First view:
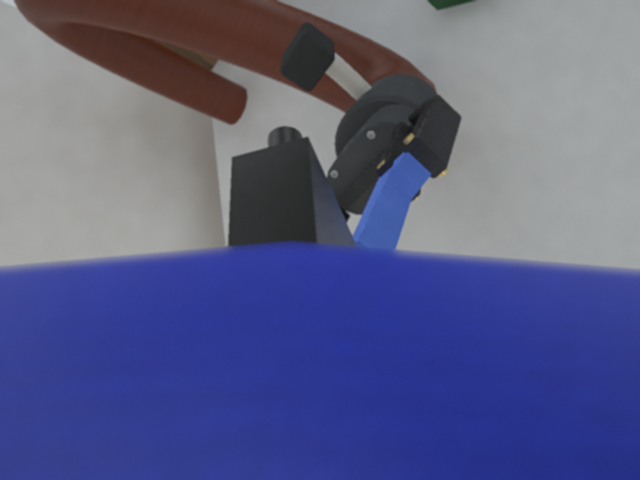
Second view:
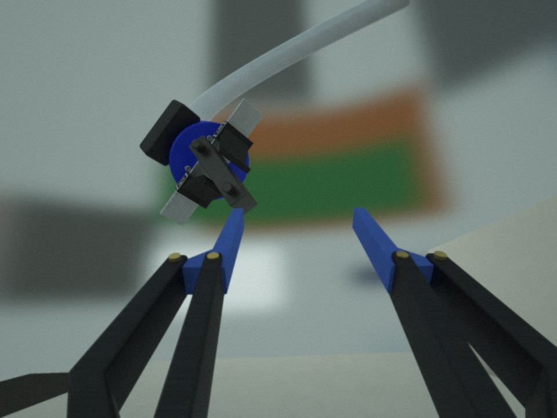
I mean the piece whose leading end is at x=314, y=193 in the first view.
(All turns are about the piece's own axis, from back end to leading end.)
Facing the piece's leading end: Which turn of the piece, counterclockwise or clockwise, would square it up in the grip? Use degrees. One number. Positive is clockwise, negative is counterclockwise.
-17

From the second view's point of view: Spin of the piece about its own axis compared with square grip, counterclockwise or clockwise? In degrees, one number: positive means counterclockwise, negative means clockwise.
-17

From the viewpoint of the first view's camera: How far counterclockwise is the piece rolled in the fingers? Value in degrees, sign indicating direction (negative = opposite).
17

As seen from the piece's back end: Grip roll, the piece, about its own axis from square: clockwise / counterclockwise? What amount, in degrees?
17 deg counterclockwise
